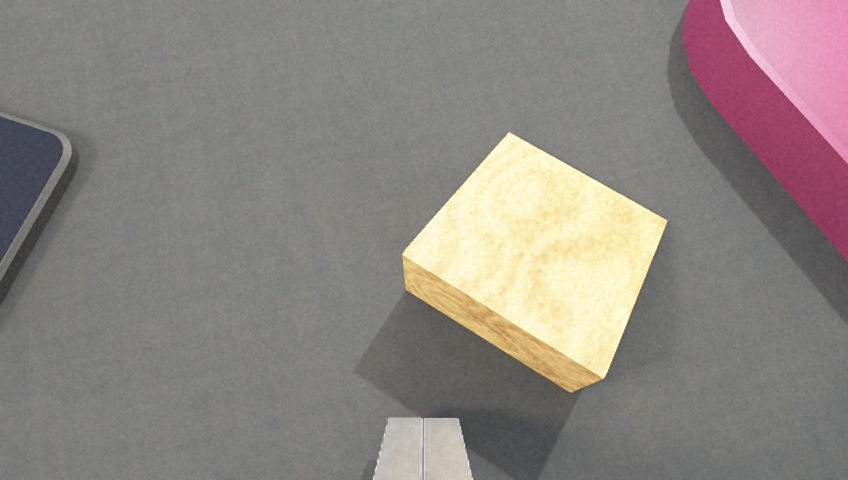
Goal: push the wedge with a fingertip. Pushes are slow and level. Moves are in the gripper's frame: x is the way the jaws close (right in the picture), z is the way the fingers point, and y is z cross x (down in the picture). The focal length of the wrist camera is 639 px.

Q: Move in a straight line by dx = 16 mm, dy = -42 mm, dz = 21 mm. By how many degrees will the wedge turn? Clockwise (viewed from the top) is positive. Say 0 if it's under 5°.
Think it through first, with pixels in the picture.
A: The push goes from (423, 441) to (477, 278).
In the picture, it goes mostly up.
The center of mass is at (529, 268).
The push's line passes left of the center of mass.
Pushing up, left of the center of mass, turns it clockwise.
Answer: 15
